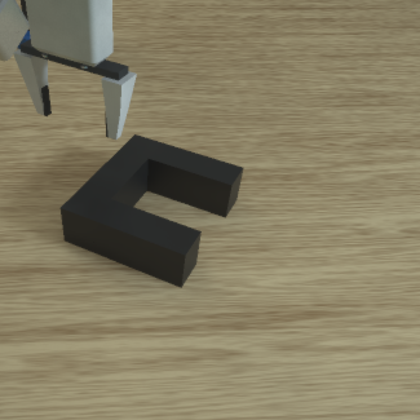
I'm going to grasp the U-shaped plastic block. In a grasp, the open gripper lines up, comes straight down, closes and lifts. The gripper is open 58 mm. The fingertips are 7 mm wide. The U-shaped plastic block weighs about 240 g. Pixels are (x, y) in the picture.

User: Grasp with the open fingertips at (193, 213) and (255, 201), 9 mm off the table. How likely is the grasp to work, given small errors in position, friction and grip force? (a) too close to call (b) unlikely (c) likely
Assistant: b
